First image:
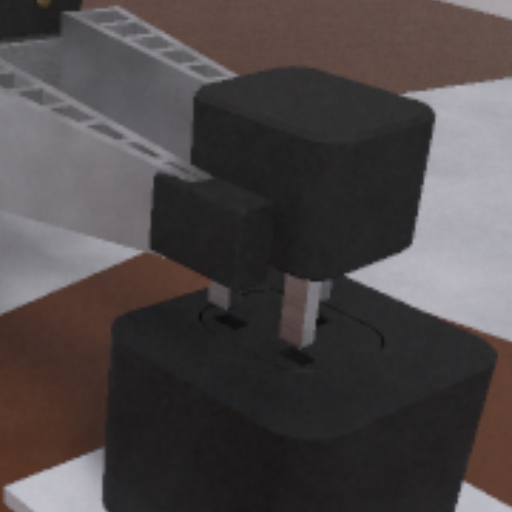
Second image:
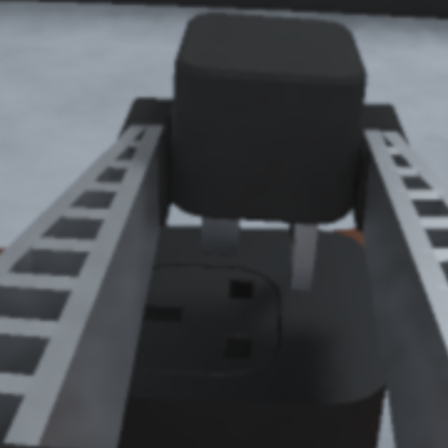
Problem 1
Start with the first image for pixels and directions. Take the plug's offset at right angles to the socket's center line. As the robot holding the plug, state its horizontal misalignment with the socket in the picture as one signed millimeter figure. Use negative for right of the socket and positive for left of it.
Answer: +1 mm
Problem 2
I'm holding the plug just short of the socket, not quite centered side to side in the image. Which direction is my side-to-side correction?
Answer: Rightward.
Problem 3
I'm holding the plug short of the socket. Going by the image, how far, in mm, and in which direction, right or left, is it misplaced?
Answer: 1 mm, left
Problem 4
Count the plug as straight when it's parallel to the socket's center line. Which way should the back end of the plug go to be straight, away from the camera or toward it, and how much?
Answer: Away from the camera, 2 degrees.
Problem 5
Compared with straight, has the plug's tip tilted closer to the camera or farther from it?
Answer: Farther from the camera.
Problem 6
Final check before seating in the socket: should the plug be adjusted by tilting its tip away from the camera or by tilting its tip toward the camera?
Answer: It should be adjusted by tilting its tip 2° toward the camera.
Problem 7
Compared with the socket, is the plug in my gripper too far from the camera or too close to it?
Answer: It's too close to the camera.
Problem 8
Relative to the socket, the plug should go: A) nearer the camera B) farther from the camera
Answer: B
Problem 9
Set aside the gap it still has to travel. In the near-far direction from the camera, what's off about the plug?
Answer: It's too near the camera.
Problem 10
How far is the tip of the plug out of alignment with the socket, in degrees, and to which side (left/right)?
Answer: 2 degrees, right
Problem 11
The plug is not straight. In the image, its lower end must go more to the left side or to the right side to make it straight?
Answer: left
